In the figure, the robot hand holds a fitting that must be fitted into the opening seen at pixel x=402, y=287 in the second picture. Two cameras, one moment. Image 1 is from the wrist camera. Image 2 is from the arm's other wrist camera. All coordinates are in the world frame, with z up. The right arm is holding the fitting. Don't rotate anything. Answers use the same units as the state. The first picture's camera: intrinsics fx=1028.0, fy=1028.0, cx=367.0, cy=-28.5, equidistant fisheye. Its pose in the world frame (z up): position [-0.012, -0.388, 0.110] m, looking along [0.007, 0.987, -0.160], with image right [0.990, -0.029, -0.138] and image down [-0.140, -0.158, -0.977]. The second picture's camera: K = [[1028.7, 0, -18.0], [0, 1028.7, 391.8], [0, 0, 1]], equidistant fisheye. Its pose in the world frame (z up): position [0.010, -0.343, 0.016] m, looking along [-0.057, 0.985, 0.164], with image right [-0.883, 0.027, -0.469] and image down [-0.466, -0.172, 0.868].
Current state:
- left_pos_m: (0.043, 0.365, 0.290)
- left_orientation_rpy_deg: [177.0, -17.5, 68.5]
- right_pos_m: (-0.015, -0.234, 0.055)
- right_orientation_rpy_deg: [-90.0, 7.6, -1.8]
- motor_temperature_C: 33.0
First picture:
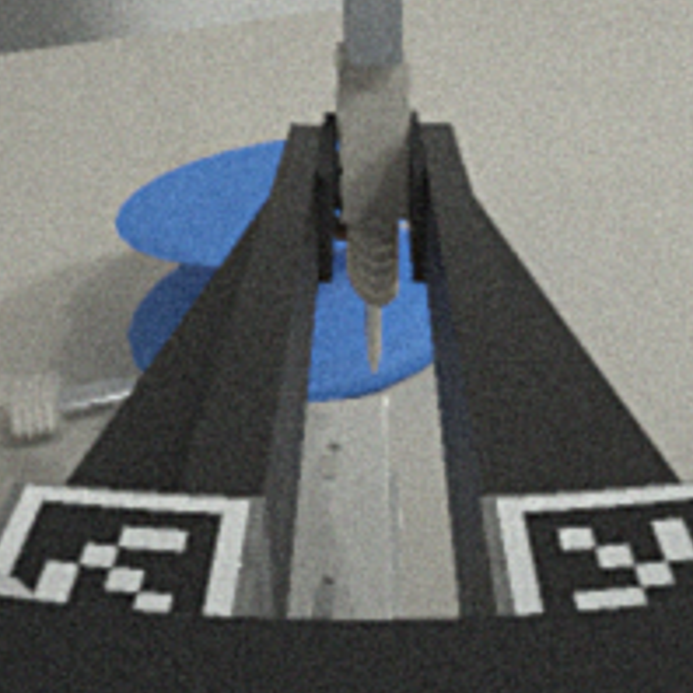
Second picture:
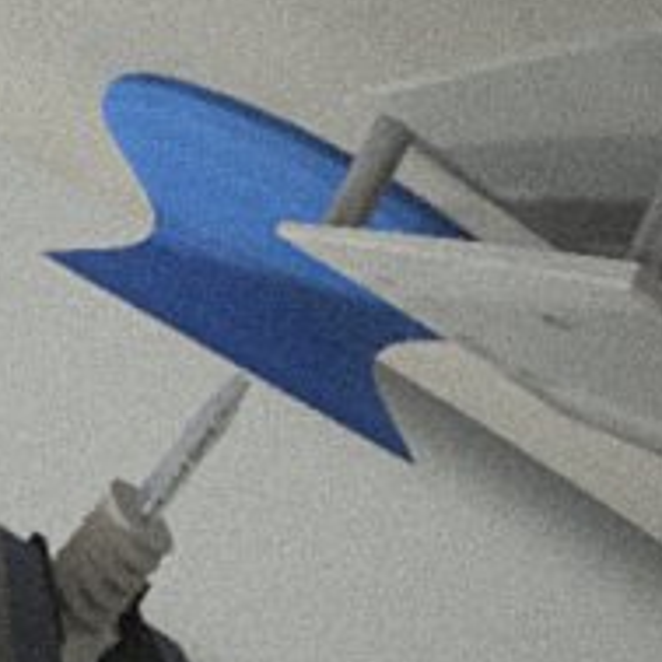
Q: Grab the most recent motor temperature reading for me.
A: 33.0 C

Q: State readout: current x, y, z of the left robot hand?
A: (0.043, 0.365, 0.290)
